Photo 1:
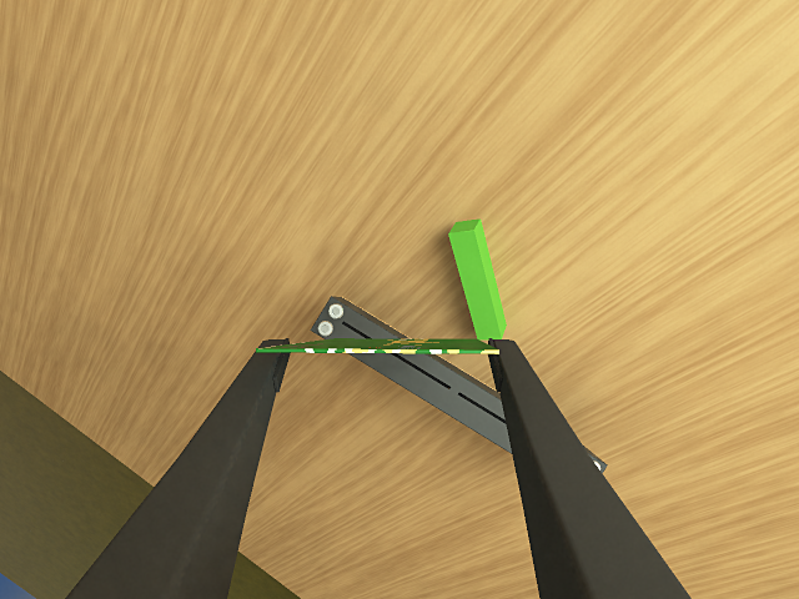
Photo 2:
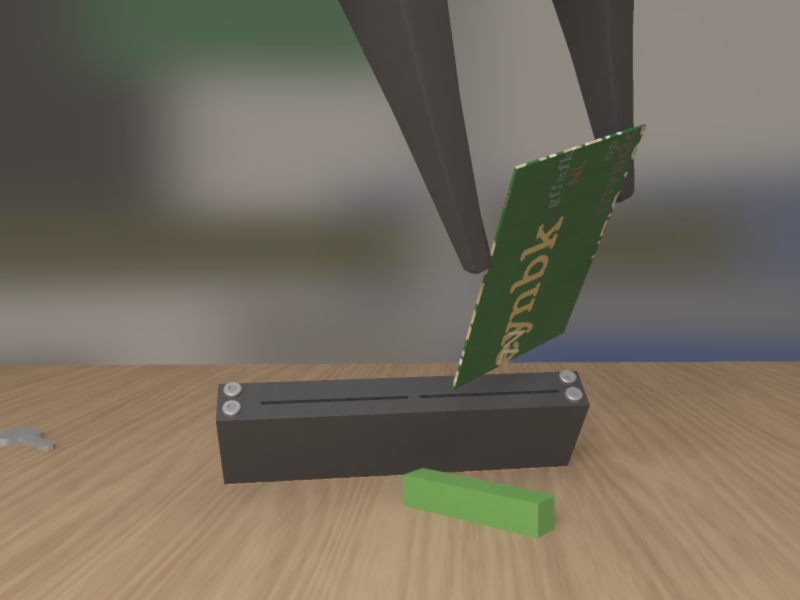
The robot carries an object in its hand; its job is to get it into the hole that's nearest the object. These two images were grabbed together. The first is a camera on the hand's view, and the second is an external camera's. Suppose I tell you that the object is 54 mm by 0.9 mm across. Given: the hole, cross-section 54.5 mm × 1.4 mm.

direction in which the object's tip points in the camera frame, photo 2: [-0.14, 0.74, 0.66]
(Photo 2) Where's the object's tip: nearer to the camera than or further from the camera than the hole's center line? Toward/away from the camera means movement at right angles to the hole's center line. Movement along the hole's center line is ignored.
nearer
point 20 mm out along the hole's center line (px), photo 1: (394, 359)
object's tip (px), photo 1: (404, 339)
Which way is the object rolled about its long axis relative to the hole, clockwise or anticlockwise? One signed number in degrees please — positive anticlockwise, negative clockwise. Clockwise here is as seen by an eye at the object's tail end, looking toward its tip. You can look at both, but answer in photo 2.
31
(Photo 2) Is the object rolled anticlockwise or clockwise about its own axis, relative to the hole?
anticlockwise
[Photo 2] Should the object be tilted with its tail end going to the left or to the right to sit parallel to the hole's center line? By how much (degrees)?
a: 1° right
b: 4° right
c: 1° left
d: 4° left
d
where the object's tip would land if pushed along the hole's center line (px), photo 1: (405, 335)
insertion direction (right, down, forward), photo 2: [-0.07, 0.74, 0.67]
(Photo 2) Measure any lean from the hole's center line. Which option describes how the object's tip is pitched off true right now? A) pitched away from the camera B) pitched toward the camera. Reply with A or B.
B
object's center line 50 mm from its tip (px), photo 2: (549, 246)
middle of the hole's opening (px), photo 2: (490, 393)
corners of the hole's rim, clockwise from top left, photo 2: (421, 395), (556, 389), (557, 392), (422, 398)
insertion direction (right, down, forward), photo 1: [0.02, 0.01, 1.00]
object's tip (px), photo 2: (510, 359)
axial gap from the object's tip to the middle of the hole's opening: 29.1 mm
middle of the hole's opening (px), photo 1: (396, 355)
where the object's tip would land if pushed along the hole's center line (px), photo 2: (497, 413)
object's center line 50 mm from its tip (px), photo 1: (391, 344)
